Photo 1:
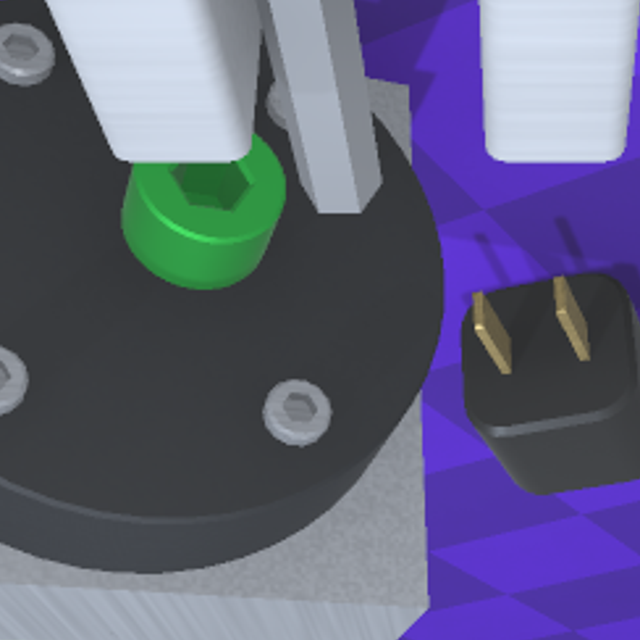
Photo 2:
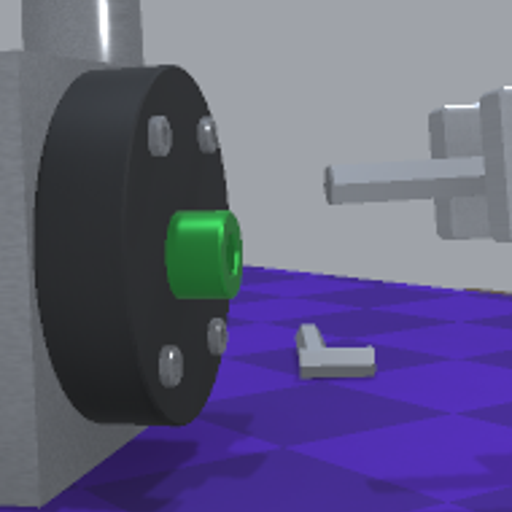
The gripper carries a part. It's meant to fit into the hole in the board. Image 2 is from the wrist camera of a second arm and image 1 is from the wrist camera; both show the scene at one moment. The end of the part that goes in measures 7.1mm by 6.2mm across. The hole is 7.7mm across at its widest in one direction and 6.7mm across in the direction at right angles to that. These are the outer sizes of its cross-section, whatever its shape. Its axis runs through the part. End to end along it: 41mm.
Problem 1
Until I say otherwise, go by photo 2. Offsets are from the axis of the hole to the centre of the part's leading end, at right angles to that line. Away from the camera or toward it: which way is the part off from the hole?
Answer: toward
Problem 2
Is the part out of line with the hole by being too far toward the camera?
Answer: Yes
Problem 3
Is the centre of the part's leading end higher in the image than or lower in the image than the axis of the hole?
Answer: Higher
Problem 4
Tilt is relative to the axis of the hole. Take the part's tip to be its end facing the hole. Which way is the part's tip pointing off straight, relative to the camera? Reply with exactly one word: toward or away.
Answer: toward
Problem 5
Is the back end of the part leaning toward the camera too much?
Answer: No
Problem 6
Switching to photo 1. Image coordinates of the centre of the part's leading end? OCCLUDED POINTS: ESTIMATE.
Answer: (342, 185)
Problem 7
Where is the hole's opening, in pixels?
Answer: (212, 175)
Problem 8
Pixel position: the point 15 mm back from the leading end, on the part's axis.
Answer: (320, 78)
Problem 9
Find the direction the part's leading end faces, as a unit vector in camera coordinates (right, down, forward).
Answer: [0.00, 0.39, 0.92]
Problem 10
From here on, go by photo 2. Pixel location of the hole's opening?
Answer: (232, 254)
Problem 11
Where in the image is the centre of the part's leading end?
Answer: (327, 185)
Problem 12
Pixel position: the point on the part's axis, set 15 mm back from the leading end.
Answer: (421, 179)
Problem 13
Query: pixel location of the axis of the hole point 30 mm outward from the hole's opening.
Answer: (412, 251)
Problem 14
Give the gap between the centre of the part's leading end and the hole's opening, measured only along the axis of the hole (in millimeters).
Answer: 18 mm
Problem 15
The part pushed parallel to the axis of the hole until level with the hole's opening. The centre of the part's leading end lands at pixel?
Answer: (216, 189)
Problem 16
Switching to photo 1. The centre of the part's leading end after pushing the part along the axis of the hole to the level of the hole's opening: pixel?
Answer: (293, 287)
